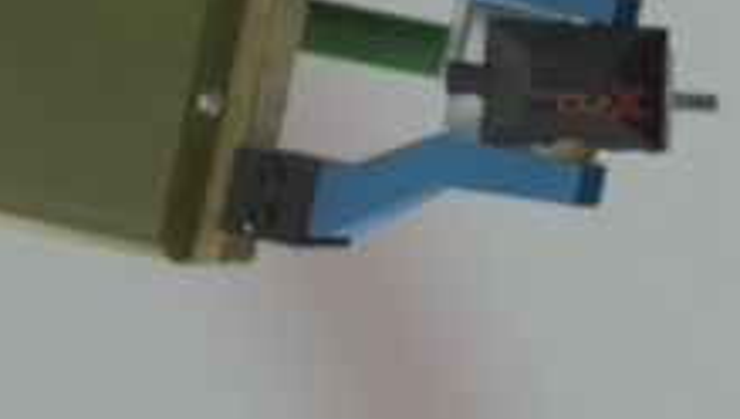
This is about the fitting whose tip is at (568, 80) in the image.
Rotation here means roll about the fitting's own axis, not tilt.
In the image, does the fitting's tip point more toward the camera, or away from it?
toward

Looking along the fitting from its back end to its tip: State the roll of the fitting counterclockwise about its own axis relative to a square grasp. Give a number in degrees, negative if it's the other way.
-9

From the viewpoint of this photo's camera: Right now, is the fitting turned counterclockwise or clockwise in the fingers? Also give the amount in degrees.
9 deg counterclockwise

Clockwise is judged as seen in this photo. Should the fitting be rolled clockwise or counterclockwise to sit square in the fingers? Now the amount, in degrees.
9 deg clockwise
